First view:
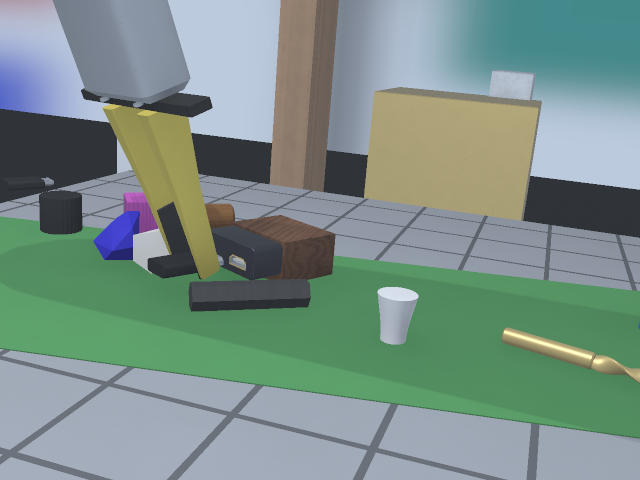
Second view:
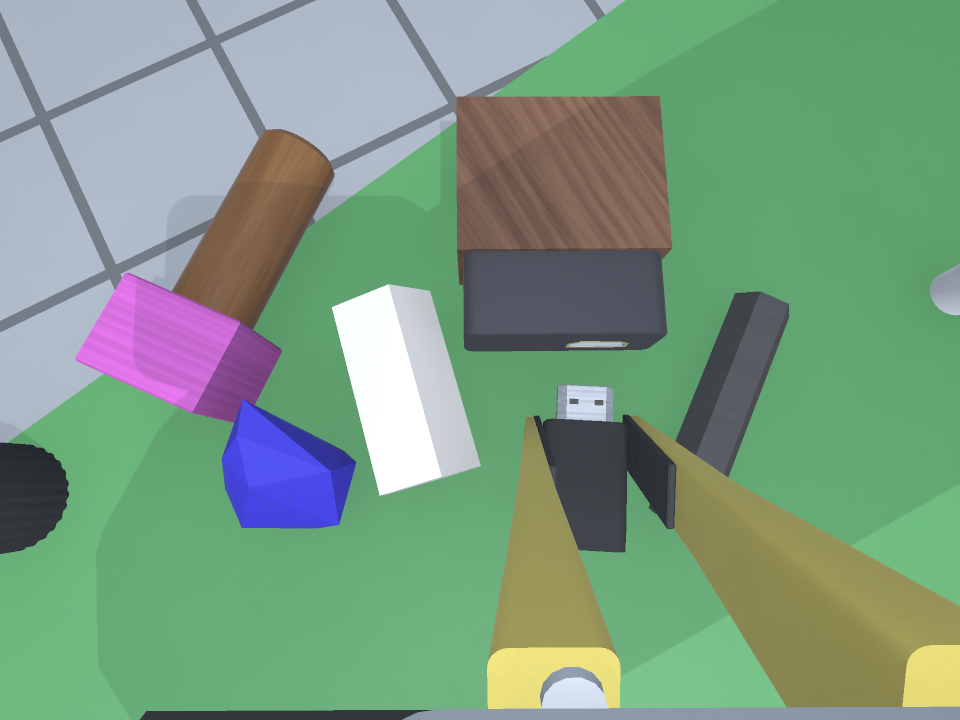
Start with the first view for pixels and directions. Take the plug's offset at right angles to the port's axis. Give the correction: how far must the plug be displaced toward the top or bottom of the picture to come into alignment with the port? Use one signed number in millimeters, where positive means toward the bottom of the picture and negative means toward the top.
+4.3 mm
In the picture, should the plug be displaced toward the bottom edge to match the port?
Yes
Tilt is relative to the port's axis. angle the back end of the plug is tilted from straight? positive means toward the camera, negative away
-4°
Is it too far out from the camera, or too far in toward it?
Too far out from the camera, 3.0 mm.
